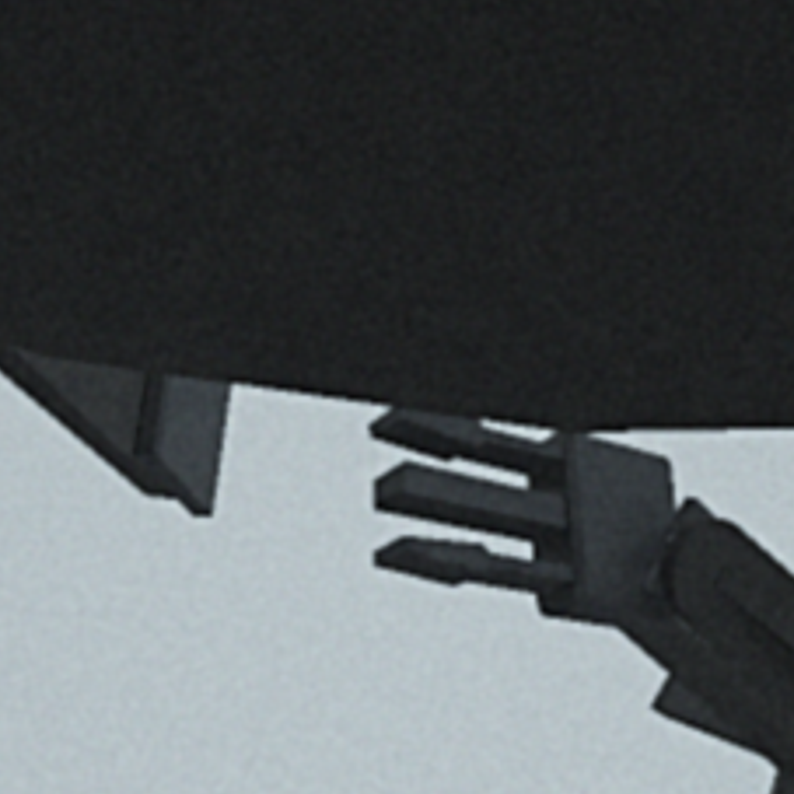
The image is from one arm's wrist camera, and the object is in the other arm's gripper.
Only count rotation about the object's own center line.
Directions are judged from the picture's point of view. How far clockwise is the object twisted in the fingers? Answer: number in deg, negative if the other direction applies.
-27

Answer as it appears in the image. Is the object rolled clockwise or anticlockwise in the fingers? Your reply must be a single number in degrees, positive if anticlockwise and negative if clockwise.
27

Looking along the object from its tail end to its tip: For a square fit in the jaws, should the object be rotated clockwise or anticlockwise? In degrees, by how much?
27° anticlockwise

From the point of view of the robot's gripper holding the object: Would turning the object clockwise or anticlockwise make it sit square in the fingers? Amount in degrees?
27° anticlockwise

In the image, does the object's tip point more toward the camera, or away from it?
Toward
